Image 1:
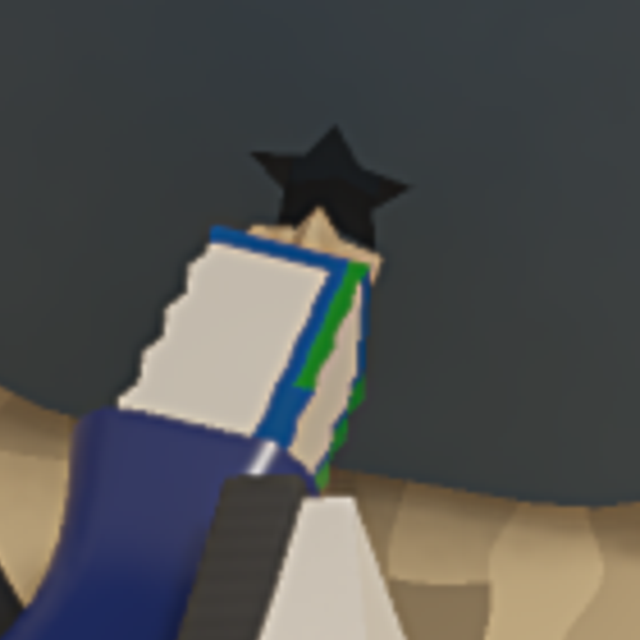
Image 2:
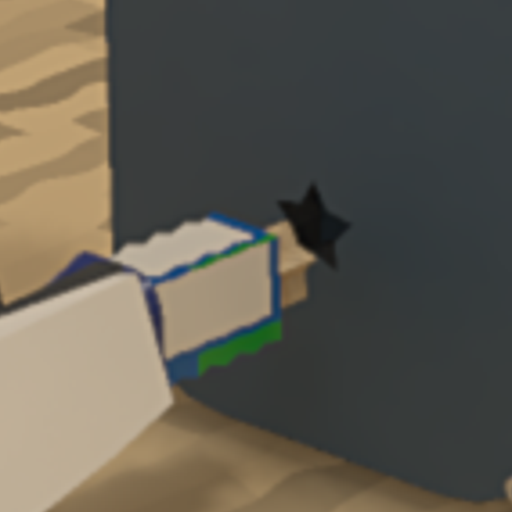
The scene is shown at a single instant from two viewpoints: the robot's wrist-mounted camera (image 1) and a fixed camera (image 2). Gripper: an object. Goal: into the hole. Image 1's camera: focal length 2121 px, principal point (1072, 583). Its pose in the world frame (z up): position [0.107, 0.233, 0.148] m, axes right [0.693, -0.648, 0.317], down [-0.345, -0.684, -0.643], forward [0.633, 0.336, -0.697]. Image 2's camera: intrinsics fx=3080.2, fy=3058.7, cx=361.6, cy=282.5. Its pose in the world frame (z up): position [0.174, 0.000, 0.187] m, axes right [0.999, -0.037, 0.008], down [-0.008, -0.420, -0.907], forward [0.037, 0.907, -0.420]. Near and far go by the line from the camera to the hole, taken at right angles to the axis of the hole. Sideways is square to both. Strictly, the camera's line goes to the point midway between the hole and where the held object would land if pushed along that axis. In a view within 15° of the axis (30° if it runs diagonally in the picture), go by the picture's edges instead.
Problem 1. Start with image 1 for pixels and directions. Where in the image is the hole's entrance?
(329, 189)
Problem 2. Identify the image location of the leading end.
(317, 256)
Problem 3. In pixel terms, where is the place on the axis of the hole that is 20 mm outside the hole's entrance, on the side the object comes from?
(280, 364)
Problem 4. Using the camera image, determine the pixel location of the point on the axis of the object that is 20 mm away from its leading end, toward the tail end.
(235, 431)
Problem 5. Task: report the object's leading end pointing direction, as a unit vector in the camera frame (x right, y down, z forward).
[0.04, -0.72, 0.69]
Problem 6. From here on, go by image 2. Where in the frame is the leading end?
(289, 259)
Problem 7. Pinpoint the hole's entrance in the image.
(313, 227)
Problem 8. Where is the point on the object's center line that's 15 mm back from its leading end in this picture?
(200, 295)
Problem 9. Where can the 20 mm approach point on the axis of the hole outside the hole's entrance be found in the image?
(208, 279)
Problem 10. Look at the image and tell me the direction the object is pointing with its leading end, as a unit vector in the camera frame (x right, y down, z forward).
[0.69, -0.30, 0.66]
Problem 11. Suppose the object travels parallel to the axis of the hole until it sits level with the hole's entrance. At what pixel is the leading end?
(314, 246)
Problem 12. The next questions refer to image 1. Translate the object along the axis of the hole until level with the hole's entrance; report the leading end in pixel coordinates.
(328, 215)
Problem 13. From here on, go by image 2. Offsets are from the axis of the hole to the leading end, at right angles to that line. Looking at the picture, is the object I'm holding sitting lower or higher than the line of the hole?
lower
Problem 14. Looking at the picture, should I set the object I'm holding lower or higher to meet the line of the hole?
higher
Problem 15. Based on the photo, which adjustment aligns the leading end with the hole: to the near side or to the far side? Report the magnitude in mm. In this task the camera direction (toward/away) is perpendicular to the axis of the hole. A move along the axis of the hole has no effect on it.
1 mm to the near side
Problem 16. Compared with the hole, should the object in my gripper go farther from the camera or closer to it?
It should go closer to the camera.
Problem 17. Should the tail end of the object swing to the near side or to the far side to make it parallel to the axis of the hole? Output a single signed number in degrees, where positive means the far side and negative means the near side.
-5
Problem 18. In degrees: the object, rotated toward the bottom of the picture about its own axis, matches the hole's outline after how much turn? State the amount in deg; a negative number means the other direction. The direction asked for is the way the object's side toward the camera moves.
2
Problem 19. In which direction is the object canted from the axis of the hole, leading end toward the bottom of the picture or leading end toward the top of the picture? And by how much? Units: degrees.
4° down
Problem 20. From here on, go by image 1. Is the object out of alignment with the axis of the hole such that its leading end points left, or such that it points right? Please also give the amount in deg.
6° right
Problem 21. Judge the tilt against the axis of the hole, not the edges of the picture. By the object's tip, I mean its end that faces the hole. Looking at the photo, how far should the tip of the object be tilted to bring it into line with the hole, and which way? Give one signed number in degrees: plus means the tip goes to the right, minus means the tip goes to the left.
-6°
